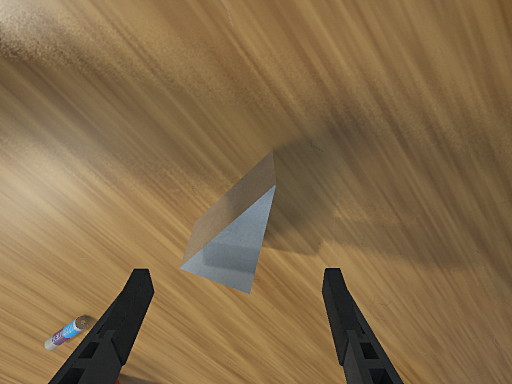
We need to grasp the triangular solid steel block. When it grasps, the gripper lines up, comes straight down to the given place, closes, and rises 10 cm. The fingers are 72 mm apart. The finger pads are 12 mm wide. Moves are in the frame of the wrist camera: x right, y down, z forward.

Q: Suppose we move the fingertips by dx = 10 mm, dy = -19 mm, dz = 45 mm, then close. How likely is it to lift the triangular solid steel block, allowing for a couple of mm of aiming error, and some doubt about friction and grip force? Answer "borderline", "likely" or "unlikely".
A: borderline

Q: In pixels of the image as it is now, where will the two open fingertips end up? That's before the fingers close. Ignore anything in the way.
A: (198, 223) and (322, 222)

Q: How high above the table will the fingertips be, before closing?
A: 15 mm

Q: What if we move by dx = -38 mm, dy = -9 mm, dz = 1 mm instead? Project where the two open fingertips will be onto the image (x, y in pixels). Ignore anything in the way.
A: (63, 258) and (231, 258)

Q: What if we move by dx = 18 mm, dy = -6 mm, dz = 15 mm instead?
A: (201, 258) and (352, 257)

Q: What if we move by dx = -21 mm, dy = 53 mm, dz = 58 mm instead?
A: (151, 336) and (267, 336)

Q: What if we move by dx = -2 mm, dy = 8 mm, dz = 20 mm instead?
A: (162, 284) and (309, 283)

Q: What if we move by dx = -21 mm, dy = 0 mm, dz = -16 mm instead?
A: (77, 293) and (274, 292)

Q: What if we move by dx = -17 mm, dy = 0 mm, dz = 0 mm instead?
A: (111, 280) and (281, 280)

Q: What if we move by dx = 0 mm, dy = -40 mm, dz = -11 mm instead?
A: (142, 185) and (329, 183)
